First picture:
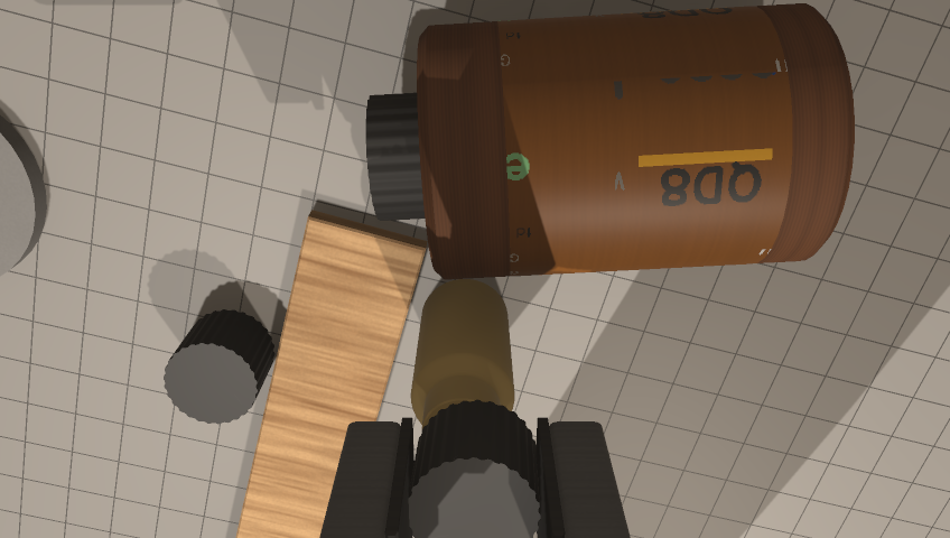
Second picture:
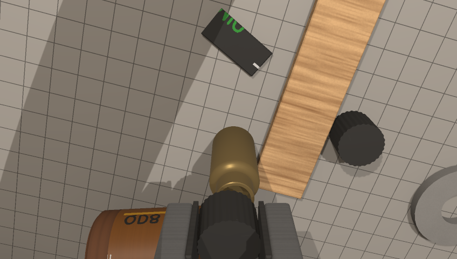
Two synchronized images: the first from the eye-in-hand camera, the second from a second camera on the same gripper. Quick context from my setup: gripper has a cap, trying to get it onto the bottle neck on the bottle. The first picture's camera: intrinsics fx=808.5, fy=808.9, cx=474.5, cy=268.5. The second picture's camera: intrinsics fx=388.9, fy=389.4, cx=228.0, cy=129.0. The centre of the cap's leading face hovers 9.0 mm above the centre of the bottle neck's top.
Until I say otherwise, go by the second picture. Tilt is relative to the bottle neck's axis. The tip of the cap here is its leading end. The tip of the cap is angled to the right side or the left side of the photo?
It is angled to the left side.
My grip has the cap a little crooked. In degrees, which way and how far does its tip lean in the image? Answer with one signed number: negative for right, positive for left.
2°
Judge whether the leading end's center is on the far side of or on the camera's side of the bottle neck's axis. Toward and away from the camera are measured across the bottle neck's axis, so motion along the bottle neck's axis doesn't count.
Far side
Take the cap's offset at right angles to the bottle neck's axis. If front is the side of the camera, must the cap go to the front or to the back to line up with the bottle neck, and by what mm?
To the front, 1.6 mm.
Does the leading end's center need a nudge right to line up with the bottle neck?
Yes
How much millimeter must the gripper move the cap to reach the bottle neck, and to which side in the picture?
3.3 mm to the right
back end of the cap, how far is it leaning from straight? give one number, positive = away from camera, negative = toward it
+2°
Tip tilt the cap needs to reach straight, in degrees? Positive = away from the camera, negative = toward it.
+2°
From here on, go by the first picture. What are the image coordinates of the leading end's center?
(476, 451)
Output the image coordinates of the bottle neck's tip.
(461, 433)
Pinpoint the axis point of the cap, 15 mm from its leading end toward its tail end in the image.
(474, 497)
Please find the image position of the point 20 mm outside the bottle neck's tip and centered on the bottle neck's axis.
(460, 492)
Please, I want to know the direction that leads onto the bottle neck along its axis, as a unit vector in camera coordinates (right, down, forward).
[0.00, -0.39, 0.92]
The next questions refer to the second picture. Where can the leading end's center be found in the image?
(227, 214)
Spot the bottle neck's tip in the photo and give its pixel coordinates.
(234, 199)
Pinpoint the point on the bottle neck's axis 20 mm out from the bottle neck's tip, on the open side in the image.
(235, 227)
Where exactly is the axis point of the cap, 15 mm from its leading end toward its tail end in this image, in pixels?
(228, 237)
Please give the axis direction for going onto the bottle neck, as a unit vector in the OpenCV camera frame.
[0.00, -0.39, 0.92]
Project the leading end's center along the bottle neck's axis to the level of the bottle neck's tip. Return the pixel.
(227, 202)
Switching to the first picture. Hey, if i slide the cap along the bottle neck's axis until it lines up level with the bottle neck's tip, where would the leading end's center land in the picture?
(476, 427)
